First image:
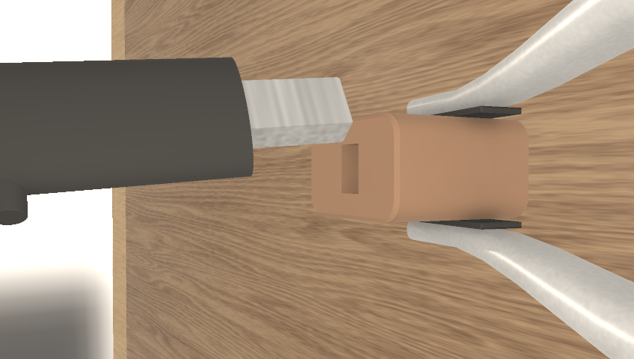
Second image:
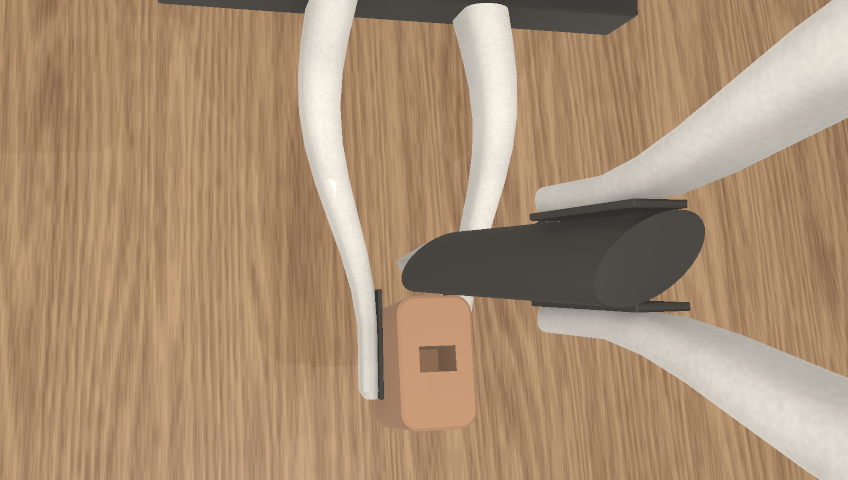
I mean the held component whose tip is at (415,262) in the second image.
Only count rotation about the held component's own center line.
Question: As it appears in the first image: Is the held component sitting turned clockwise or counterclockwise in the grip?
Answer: Counterclockwise

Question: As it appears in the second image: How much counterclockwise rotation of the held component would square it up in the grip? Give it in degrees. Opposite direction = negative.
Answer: -30.0

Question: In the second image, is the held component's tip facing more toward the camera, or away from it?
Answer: Away
